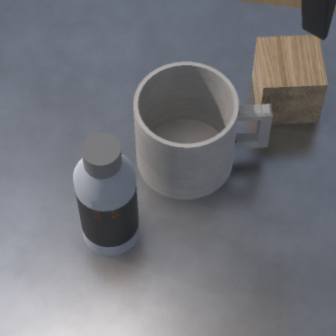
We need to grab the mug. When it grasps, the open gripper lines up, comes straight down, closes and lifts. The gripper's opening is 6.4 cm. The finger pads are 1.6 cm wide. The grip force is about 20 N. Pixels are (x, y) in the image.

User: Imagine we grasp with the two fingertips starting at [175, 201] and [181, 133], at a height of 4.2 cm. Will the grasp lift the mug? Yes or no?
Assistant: Yes
